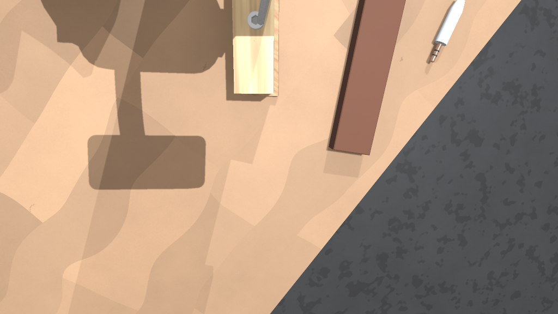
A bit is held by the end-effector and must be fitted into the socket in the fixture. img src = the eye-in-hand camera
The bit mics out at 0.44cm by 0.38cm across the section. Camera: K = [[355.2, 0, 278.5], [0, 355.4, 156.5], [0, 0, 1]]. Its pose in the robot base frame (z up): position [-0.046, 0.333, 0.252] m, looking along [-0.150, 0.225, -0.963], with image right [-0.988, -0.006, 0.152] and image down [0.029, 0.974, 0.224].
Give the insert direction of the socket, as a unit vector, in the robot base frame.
[-0.15, 0.00, -0.99]
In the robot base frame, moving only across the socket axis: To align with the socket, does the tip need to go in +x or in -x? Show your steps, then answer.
Move right ≈ -3.3 mm, along [-0.99, -0.01, 0.15]
Move down in the image ≈ -2.3 mm, along [-0.01, 1.00, 0.00]
x: -3.3 × -0.99 + -2.3 × -0.01 = 3.3 mm
Final answer: +x
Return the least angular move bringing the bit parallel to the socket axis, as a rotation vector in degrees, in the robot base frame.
[-14, 8, 2]
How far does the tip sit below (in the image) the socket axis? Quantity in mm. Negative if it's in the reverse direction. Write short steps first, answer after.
Tip at [260, 21], socket at [255, 19]
Gap along the axis ≈ 8.7 mm
Pushed straight in, it lands at [261, 23]
Its miss has a component of 4.2 px down in the image
Scale that way ≈ 1.84 px/mm
Offset = 4.2 / 1.84 = 2.3 mm
Final answer: 2.3
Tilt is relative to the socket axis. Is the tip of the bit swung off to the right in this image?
No.
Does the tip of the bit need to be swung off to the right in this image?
Yes.
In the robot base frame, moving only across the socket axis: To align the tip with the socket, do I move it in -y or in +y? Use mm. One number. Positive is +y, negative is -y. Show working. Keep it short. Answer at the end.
Move right ≈ -3.3 mm, along [-0.99, -0.01, 0.15]
Move down in the image ≈ -2.3 mm, along [-0.01, 1.00, 0.00]
y: -3.3 × -0.01 + -2.3 × 1.0 = -2.3 mm
Final answer: -2.3
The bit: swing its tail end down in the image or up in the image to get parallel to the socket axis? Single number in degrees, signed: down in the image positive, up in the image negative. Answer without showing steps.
14
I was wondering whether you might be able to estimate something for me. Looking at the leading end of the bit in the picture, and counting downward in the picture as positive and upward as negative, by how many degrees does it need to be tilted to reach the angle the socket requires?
-14°
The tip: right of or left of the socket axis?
Right
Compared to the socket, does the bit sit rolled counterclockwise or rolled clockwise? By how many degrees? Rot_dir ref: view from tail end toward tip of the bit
Can't tell exactly from this view: probably between 26 degrees clockwise and 5 degrees counterclockwise. A closer look or another angle would help.
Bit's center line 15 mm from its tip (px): [263, 10]
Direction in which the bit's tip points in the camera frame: [-0.14, 0.02, 0.99]
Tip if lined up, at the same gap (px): [254, 17]
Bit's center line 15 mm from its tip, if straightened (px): [259, 17]
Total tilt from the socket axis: 16 degrees
